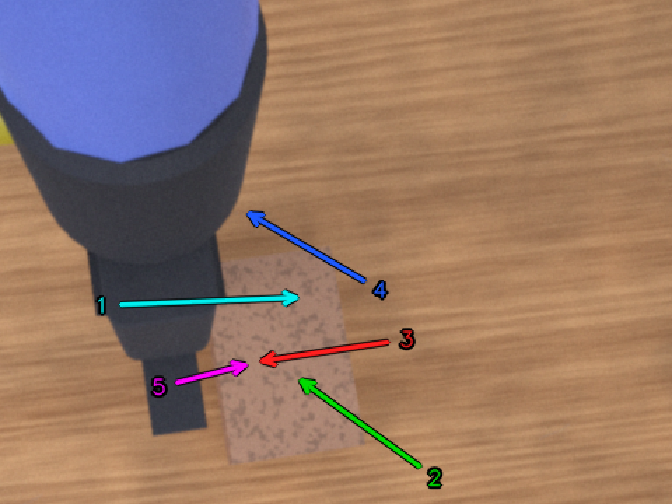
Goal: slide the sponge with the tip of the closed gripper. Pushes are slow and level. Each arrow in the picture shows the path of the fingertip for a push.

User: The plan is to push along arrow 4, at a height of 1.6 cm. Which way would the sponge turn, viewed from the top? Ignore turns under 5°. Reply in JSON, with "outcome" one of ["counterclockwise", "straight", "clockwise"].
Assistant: {"outcome": "counterclockwise"}
